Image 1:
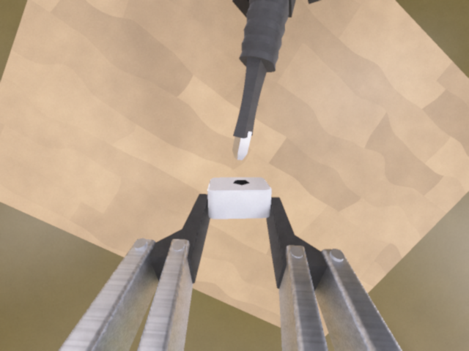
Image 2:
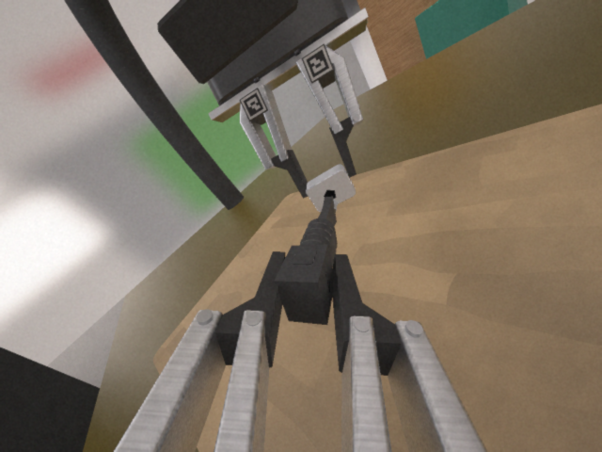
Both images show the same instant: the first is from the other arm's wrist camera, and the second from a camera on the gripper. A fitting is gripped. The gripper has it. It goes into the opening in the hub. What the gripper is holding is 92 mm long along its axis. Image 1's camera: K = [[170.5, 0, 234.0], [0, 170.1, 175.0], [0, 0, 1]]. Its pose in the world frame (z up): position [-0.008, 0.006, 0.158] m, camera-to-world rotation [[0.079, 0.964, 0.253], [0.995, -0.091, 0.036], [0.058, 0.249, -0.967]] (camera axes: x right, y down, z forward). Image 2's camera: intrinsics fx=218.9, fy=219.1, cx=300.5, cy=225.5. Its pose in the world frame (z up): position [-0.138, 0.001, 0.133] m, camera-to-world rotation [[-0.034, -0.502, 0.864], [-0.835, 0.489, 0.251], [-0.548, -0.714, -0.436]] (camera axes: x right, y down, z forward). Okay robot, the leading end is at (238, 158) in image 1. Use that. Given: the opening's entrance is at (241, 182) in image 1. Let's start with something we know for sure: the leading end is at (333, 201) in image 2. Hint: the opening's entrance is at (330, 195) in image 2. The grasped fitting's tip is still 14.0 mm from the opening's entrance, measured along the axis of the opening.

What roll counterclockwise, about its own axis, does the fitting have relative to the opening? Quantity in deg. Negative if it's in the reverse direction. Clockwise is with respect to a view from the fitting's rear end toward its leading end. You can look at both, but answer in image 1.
-21
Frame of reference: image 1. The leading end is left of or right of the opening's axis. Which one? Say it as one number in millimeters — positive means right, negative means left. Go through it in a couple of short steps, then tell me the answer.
Leading end at (238, 158), opening at (241, 182)
Gap along the axis ≈ 14.0 mm
Pushed straight in, it lands at (238, 182)
Its miss has a component of 2.7 px left
Scale that way ≈ 1.71 px/mm
Offset = 2.7 / 1.71 = 1.6 mm
=> -1.6
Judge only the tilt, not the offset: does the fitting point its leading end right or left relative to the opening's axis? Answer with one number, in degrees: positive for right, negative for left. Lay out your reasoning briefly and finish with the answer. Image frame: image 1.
Leading end at (238, 158)
50 mm back along its center line: (260, 55)
If it were straight, that would be at (240, 56)
The difference has a component of 19.6 px right
At about 2.14 px/mm, that's 19.6 / 2.14 = 9.2 mm
Its rear end leans asin(9.2 / 50) = 11° that way, so its leading end points left
=> -11
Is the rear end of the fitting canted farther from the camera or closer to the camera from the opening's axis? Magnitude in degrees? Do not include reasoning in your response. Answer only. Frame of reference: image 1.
Closer, 4°
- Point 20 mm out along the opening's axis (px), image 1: (241, 148)
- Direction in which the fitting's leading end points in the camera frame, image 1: [-0.19, 0.92, 0.36]
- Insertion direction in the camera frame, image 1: [-0.01, 0.96, 0.28]
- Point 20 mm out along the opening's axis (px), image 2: (331, 206)
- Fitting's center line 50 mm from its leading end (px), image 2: (321, 241)
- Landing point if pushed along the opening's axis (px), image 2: (331, 194)
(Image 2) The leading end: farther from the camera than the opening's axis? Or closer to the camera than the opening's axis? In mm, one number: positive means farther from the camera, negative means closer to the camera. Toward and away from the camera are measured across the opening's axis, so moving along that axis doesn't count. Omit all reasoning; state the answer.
-0.6
